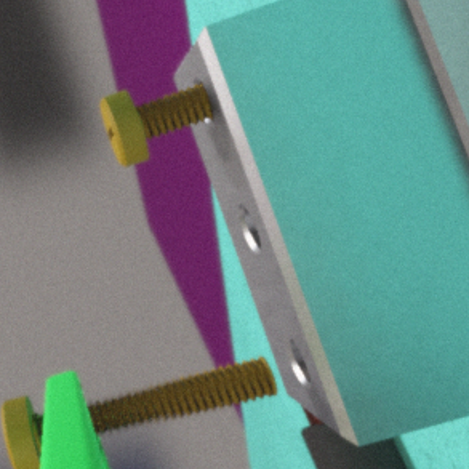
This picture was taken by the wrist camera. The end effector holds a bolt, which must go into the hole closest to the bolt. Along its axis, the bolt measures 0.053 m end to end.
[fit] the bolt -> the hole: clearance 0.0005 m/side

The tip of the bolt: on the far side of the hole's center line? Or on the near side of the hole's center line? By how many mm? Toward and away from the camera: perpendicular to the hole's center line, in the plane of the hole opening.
near side, 1 mm

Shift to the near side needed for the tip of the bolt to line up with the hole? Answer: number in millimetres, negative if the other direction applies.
-1

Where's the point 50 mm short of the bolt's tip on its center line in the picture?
(22,436)

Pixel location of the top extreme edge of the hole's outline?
(287,339)

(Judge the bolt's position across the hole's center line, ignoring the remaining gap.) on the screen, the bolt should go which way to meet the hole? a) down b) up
b

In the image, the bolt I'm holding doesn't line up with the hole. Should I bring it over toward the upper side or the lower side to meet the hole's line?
upper

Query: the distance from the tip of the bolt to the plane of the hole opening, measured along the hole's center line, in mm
6 mm

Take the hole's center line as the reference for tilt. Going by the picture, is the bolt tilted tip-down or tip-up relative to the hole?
tip-down

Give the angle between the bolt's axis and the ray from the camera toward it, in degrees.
78°

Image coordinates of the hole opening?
(297,361)

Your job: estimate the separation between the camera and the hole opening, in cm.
14.5 cm

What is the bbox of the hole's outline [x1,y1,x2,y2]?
[286, 339, 308, 384]

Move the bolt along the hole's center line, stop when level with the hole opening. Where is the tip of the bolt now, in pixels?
(300,366)
